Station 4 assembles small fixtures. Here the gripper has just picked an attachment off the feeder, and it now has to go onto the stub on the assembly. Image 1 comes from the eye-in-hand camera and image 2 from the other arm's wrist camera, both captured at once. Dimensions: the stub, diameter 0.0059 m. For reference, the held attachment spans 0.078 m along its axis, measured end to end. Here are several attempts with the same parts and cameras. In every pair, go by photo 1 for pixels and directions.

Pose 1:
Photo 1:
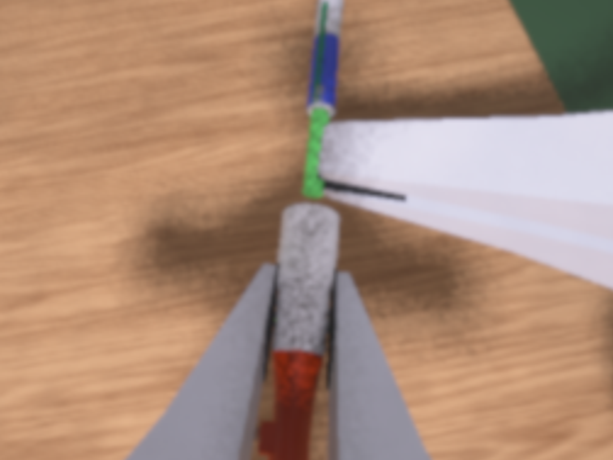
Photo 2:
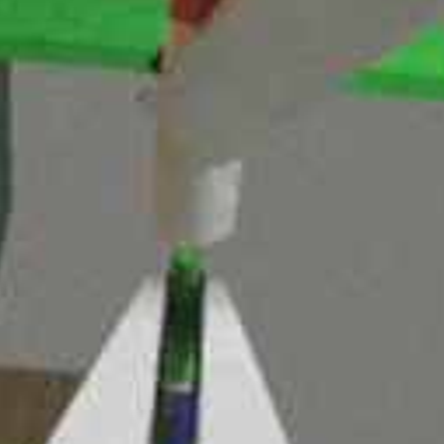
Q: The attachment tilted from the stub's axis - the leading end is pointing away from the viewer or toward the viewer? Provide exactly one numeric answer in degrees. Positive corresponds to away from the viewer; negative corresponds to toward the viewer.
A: 0
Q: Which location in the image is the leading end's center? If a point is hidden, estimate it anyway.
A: [311, 215]

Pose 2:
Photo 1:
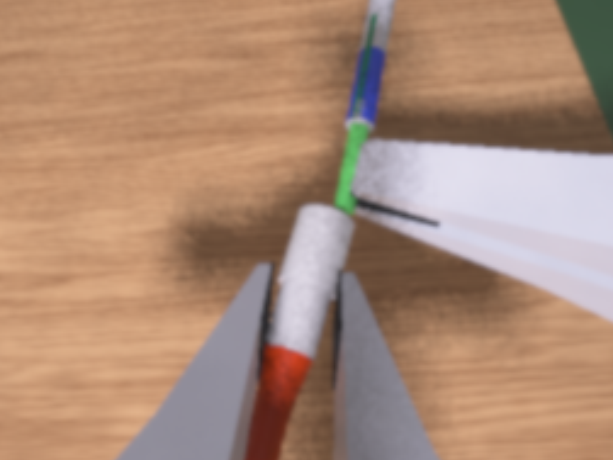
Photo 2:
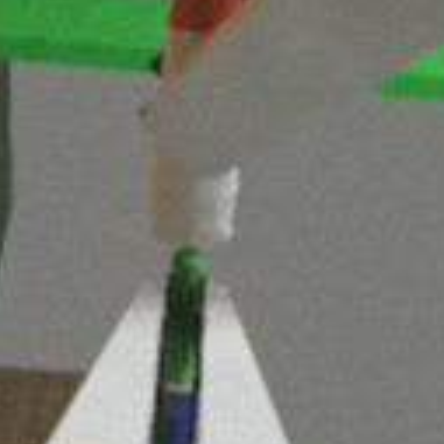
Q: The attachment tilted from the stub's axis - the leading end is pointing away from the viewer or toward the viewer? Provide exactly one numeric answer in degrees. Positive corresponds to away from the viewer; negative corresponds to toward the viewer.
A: 0
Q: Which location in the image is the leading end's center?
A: [326, 218]
